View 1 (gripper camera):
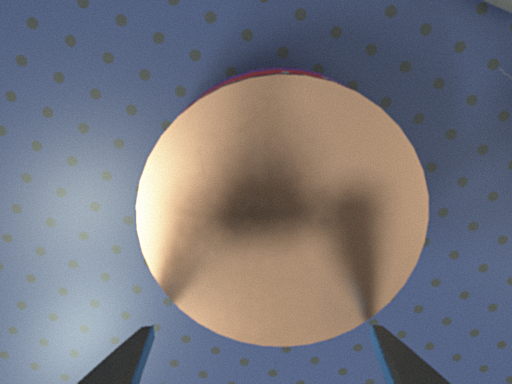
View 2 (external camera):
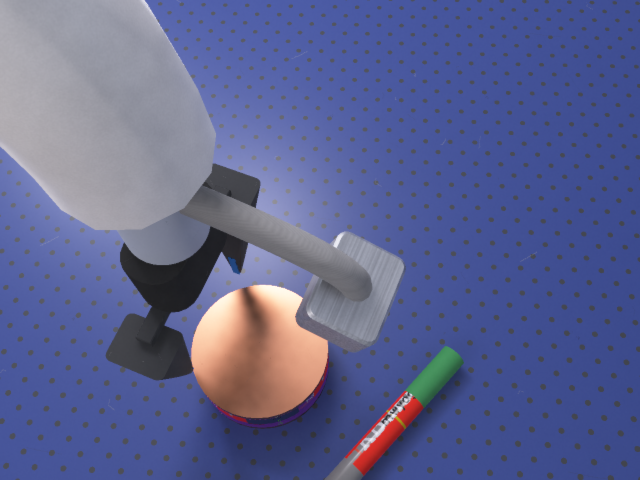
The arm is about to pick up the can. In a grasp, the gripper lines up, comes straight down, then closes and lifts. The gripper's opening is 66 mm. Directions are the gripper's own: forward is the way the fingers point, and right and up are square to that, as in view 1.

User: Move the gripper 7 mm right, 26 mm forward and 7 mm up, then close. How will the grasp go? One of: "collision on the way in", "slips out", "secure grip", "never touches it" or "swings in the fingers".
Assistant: collision on the way in
